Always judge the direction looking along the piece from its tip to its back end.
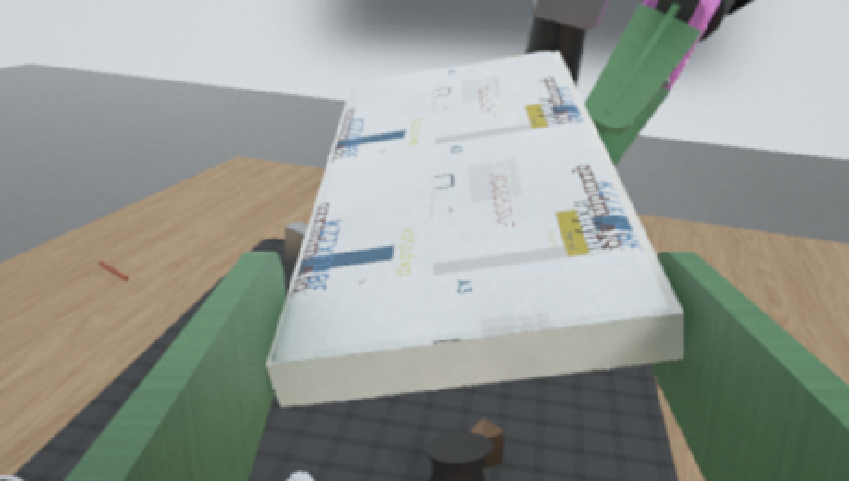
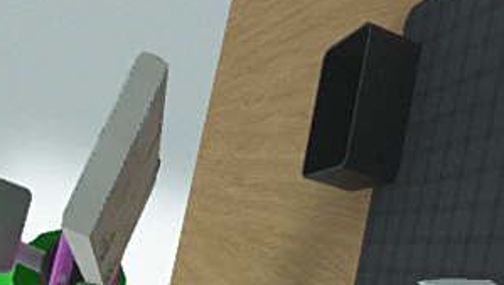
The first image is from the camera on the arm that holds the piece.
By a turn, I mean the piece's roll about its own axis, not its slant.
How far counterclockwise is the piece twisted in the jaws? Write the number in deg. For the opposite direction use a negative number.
-9.9
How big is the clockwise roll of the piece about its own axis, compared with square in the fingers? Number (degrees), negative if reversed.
9.9
